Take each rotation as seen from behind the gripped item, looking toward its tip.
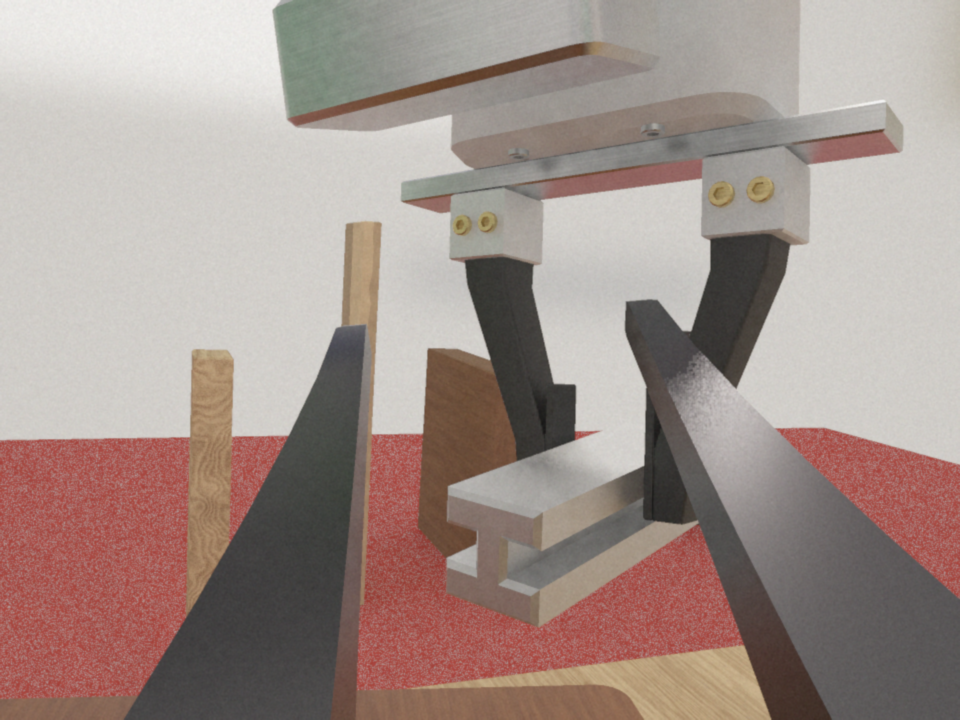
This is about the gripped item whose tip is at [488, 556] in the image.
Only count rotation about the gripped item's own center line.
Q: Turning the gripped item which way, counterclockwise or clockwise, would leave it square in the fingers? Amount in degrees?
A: 6.4° clockwise
